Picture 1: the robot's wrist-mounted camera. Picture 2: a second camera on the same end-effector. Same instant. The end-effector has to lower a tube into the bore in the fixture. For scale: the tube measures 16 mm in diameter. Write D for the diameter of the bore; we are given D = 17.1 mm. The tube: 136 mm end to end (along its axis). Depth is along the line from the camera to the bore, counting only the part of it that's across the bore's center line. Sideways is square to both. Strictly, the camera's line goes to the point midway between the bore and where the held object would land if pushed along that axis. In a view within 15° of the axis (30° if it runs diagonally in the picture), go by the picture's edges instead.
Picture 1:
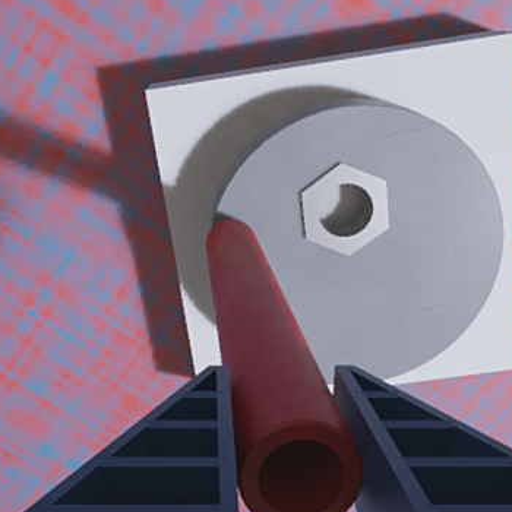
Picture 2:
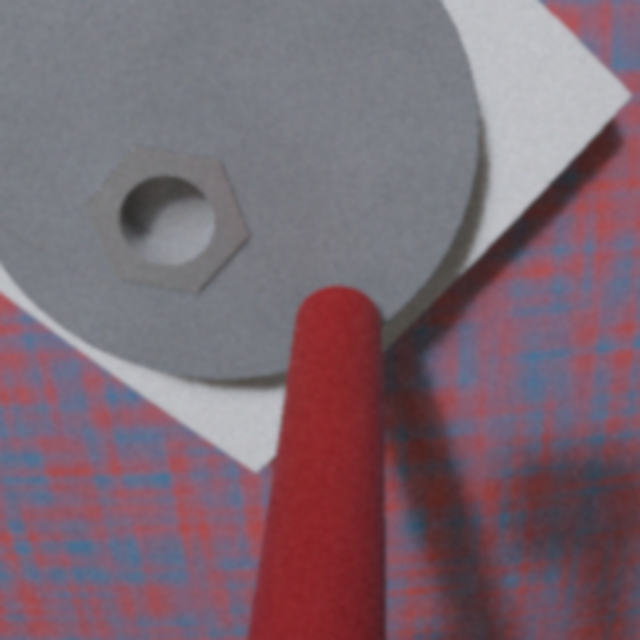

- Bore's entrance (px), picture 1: (345, 210)
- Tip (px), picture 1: (231, 244)
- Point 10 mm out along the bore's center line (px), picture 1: (351, 219)
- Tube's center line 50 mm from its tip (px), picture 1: (244, 288)
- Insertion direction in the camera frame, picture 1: [0.00, -0.37, 0.93]
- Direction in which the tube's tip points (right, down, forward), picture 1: [-0.04, -0.28, 0.96]
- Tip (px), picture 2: (338, 324)
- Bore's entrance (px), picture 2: (166, 221)
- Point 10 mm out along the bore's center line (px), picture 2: (160, 242)
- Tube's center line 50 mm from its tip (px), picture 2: (327, 502)
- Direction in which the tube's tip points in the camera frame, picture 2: [0.10, -0.37, 0.92]
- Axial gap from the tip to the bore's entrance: 2 mm
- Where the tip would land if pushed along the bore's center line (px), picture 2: (337, 319)
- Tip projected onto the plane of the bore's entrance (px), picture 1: (231, 242)
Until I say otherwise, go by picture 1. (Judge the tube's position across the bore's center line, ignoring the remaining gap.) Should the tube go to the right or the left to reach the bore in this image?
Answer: The right
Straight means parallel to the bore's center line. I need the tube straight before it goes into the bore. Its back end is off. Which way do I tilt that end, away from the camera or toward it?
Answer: Away from the camera.
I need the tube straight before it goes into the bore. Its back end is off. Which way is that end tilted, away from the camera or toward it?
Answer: Toward the camera.
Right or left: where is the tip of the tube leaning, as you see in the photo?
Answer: left
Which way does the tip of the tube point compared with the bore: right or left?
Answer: Left
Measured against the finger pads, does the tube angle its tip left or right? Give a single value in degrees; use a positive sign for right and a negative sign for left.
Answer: -2
